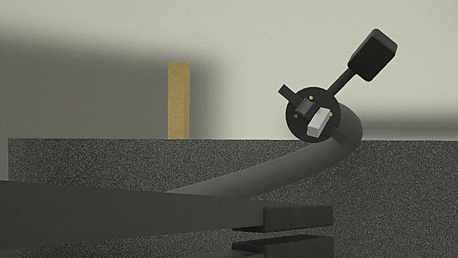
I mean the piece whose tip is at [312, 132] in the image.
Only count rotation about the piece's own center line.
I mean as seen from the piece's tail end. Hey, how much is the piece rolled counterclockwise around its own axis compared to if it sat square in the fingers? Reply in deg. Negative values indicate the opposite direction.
-32

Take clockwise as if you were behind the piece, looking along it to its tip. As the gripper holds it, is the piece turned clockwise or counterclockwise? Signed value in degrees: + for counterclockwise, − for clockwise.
-32

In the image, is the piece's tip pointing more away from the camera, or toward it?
toward

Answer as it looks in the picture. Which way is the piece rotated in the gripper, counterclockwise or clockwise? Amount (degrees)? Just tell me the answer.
counterclockwise, 32°

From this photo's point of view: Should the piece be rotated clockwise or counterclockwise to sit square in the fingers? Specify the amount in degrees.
clockwise, 32°
